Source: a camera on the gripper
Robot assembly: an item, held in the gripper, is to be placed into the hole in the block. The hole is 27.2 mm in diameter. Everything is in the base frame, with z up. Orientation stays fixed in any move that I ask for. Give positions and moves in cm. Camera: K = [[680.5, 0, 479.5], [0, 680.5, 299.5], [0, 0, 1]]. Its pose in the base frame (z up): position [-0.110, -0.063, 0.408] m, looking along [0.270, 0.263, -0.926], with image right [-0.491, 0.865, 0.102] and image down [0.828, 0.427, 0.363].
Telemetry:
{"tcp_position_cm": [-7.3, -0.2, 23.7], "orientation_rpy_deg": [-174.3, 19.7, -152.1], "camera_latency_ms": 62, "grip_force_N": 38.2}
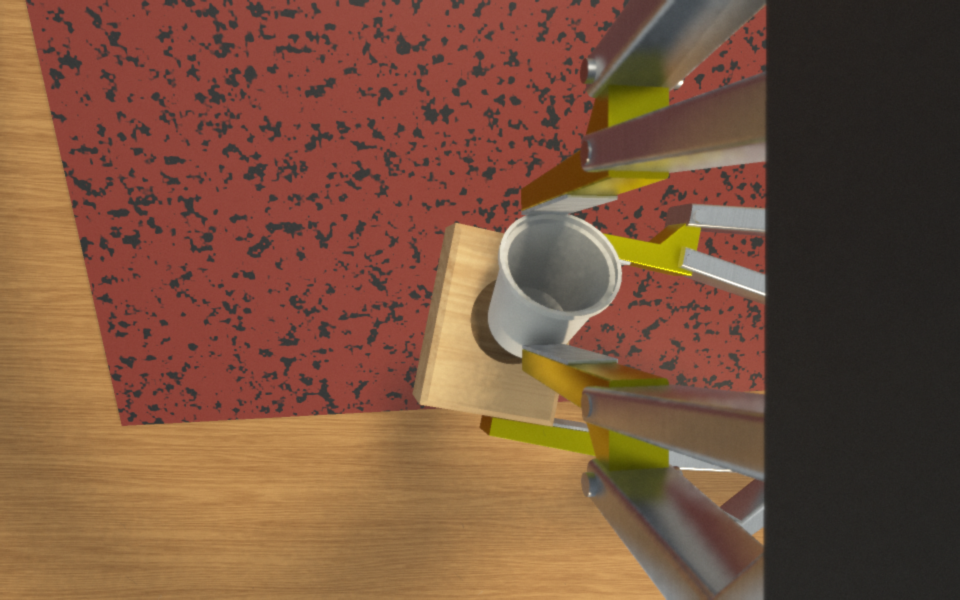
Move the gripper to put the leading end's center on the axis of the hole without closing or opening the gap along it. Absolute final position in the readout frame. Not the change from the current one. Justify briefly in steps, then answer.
Now at [-7.3, -0.2, 23.7]
Move by [0.1, -0.2, 0.0]
x: -7.3 + 0.1 = -7.2
y: -0.2 - 0.2 = -0.4
z: 23.7 + 0.0 = 23.7
Answer: [-7.2, -0.4, 23.7]

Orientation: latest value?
[-174.3, 19.7, -152.1]
